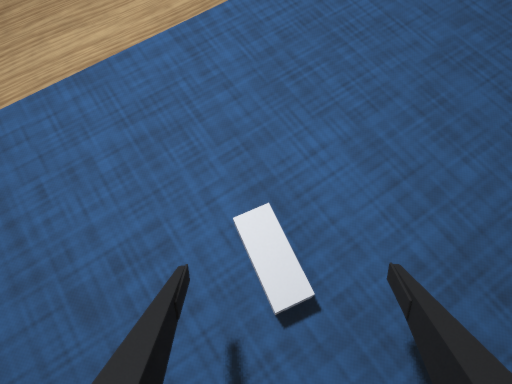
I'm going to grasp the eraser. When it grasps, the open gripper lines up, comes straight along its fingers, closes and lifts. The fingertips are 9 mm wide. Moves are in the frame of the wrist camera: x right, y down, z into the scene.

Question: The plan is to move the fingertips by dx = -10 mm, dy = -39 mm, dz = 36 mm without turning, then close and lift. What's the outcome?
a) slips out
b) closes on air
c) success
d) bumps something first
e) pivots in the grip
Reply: b
